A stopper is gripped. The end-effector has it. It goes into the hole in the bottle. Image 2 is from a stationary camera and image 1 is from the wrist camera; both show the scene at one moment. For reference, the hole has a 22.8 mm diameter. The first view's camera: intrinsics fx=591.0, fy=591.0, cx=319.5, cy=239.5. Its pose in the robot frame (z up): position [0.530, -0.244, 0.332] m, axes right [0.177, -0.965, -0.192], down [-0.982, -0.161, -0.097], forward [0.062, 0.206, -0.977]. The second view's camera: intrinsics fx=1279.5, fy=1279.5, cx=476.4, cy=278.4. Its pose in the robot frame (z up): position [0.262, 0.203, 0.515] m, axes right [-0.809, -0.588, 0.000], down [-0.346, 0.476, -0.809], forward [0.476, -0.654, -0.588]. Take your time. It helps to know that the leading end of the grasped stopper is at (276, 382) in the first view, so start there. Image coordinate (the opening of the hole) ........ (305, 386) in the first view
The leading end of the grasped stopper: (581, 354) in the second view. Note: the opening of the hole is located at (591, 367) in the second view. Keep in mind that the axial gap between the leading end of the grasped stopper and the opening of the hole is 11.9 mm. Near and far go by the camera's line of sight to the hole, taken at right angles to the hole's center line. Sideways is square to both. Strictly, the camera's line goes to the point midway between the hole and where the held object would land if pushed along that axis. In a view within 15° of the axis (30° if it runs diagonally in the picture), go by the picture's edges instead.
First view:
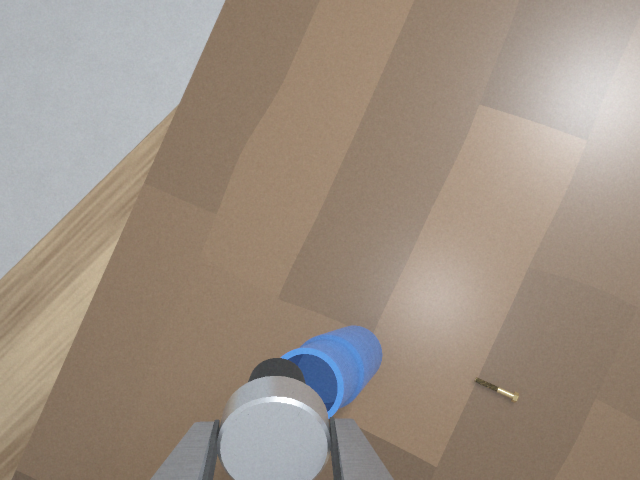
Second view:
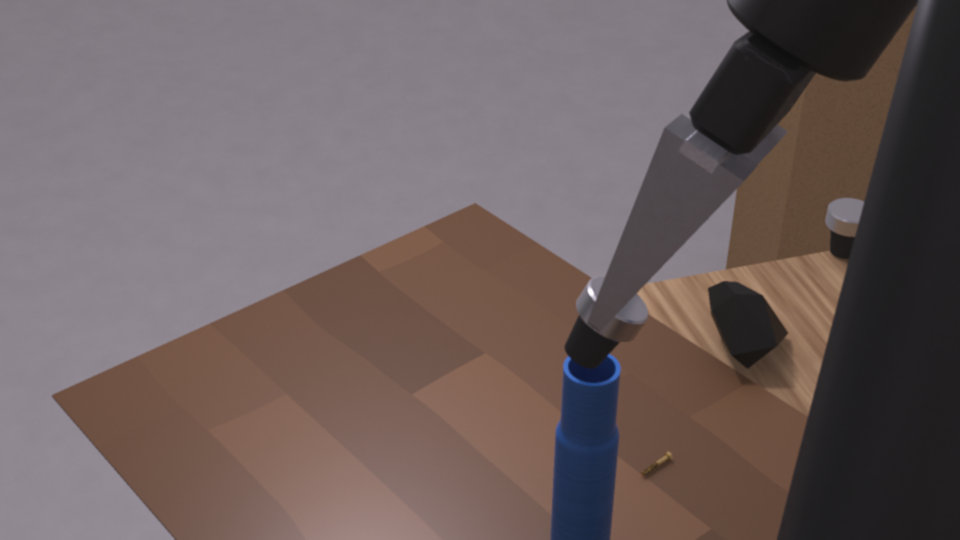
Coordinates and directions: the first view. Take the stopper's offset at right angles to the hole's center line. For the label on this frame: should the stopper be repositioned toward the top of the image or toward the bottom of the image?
Bottom
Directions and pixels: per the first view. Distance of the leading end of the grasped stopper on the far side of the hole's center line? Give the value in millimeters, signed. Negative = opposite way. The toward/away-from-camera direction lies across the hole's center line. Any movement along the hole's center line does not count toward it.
4.6
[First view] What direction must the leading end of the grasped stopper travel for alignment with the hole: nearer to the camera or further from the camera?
nearer
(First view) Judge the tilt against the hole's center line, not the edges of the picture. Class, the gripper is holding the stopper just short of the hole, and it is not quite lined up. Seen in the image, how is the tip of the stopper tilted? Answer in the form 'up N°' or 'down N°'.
up 26.2°
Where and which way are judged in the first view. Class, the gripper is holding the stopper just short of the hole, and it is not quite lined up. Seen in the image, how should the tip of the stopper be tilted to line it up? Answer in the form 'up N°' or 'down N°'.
down 26.2°
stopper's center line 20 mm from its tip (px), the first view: (275, 417)
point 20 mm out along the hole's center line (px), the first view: (291, 396)
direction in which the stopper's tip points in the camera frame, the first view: [-0.05, -0.29, 0.96]
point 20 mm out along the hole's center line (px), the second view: (594, 334)
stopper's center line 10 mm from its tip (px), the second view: (592, 339)
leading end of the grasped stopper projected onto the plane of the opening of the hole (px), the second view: (580, 374)
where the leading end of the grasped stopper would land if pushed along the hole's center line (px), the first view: (285, 377)
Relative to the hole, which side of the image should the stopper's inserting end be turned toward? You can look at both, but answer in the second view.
Right
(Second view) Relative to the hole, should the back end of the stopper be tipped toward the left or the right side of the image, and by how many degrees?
Toward the left side, 25.7 degrees
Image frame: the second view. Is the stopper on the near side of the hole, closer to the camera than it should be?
Yes
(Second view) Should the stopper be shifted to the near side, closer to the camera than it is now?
No
